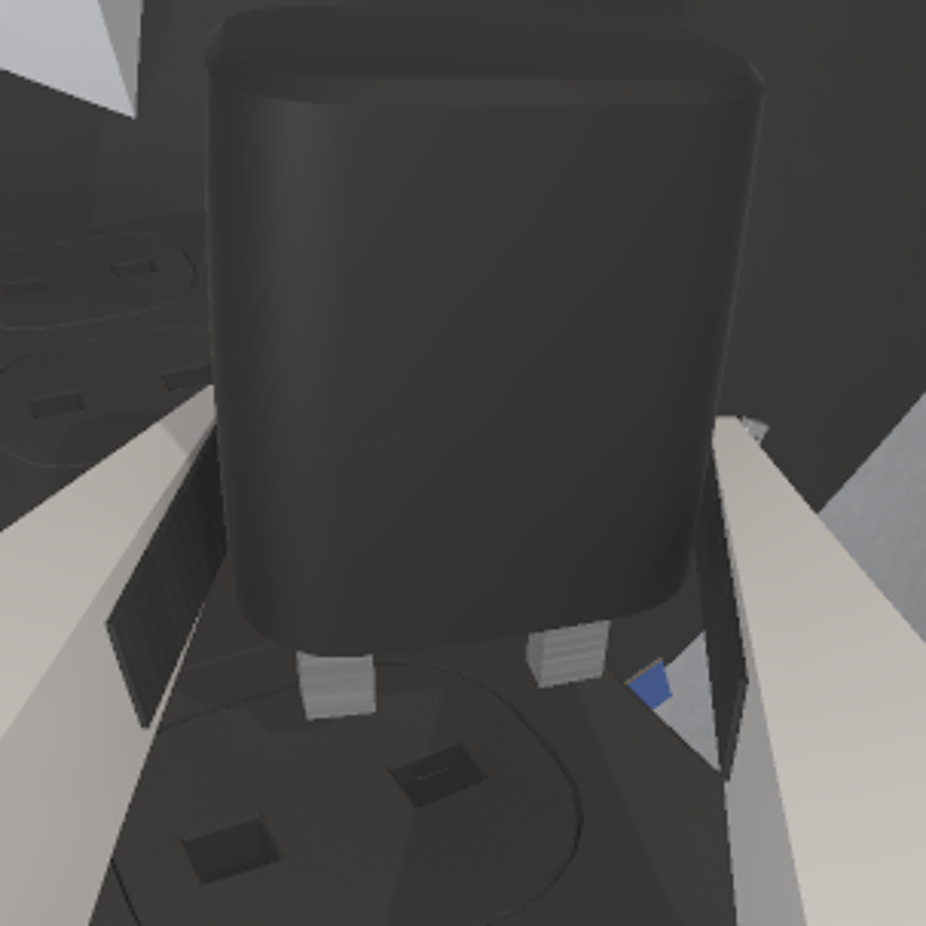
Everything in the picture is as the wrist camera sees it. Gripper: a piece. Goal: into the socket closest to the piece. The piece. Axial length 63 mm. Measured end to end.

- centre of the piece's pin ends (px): (453, 689)
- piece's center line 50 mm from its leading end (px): (474, 208)
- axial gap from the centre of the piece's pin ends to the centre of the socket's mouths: 10.5 mm
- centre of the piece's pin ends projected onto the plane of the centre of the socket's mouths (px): (458, 753)
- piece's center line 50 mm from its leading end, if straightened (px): (428, 216)
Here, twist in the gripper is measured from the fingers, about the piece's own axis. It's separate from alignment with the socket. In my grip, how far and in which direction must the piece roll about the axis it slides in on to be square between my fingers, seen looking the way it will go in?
21° clockwise
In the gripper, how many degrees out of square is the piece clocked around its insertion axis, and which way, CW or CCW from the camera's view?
21° CCW
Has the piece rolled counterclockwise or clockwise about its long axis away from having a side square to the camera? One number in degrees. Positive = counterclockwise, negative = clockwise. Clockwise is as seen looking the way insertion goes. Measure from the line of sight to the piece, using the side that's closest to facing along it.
16
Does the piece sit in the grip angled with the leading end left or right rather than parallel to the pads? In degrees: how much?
left, 3°
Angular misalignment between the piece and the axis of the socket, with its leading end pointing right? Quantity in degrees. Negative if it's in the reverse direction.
-4
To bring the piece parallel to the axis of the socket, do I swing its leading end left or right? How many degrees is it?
right, 4°
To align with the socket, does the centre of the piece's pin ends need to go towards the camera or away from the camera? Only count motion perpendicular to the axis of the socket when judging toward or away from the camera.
towards
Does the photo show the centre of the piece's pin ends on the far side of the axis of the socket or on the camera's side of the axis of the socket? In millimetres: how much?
far side, 6.1 mm
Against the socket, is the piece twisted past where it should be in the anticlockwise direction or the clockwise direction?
clockwise
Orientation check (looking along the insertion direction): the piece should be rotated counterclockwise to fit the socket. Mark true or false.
True
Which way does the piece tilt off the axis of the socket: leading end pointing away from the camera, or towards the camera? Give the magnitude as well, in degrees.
towards, 1°
